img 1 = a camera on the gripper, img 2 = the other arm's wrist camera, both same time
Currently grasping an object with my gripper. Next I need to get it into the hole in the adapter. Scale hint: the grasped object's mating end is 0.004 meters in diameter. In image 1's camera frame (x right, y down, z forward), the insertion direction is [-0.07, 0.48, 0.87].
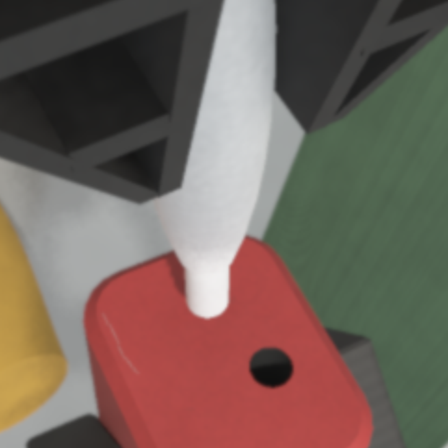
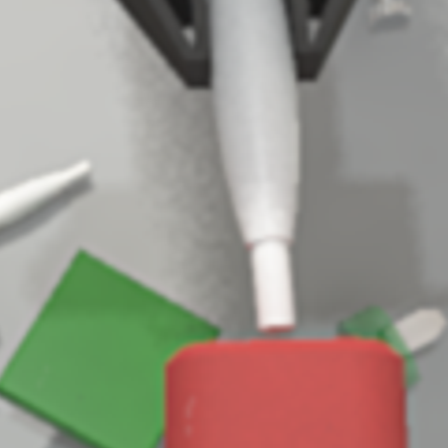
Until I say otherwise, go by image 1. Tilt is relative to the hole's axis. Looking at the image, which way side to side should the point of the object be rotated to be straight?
Left

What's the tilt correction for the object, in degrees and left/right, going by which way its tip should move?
4° left

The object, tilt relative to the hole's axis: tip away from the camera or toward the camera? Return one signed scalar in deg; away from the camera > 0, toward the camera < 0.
1
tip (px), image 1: (207, 299)
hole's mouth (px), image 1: (271, 367)
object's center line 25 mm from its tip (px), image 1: (203, 138)
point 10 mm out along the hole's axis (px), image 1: (285, 324)
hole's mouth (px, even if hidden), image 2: (319, 361)
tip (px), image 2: (277, 328)
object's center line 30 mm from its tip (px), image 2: (252, 73)
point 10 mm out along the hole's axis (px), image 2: (316, 265)
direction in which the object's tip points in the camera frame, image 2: [0.09, 0.97, -0.24]
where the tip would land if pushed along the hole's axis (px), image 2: (278, 375)
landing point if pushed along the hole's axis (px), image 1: (204, 322)
